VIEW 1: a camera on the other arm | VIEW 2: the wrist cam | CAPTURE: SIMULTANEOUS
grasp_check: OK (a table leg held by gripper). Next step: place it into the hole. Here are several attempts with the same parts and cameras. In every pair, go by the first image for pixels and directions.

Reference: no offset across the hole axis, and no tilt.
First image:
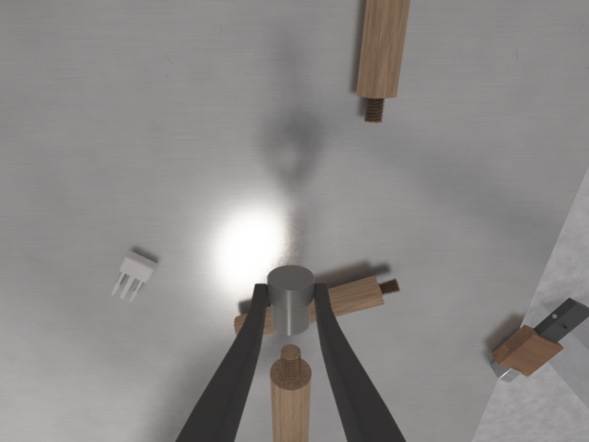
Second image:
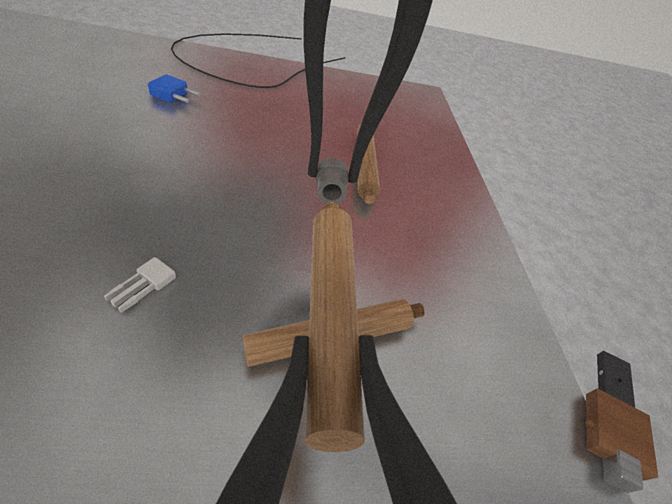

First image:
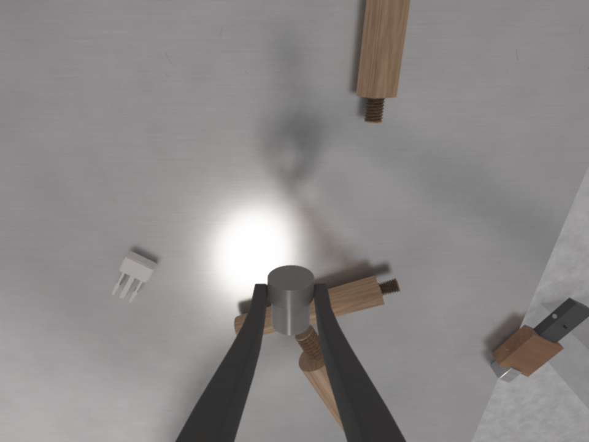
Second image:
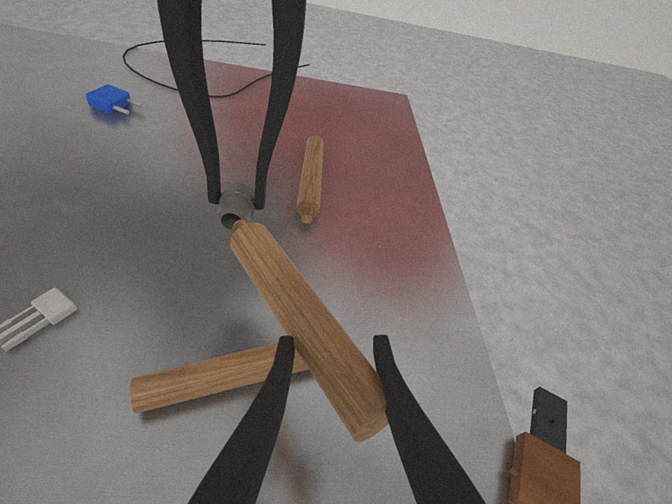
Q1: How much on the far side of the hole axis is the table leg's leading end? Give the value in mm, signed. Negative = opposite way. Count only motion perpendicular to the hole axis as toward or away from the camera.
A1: -0.9
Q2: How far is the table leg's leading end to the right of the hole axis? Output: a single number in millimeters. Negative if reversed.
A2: 6.0

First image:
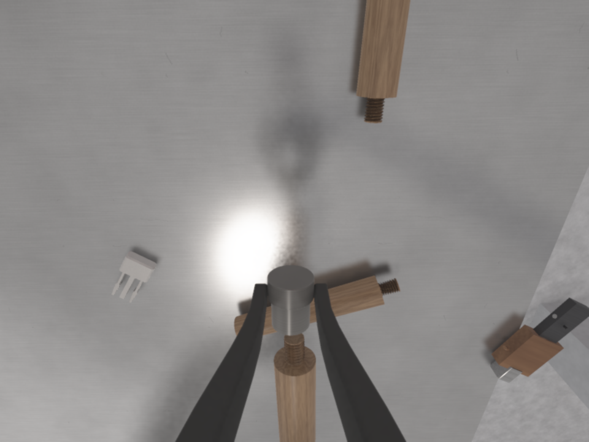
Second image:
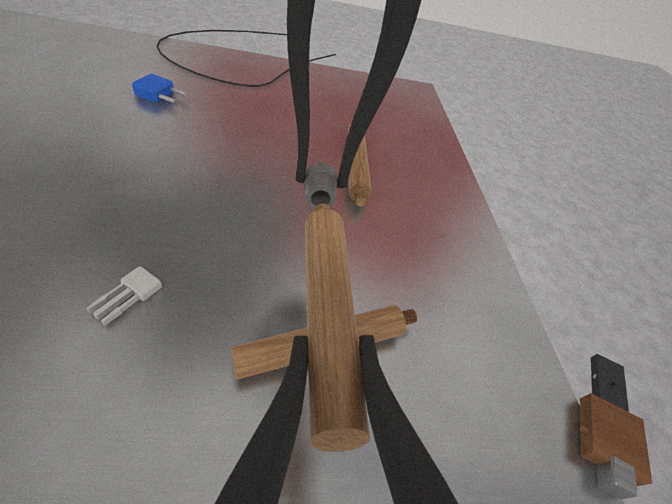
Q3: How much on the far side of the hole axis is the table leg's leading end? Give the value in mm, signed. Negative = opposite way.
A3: 1.1
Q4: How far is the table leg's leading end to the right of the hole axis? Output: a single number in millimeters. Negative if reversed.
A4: 1.6

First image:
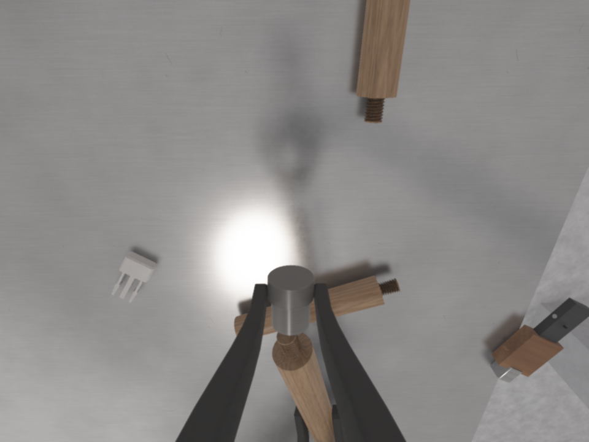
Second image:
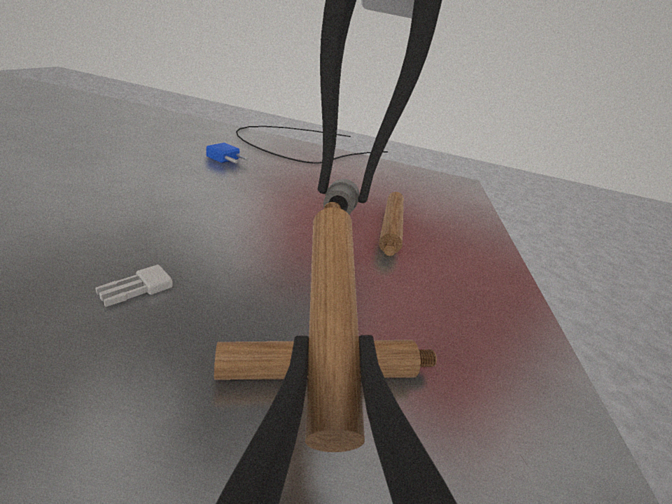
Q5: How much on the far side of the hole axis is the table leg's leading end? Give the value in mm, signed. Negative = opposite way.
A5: 0.5
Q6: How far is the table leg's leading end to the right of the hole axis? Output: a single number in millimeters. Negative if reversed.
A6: -2.1
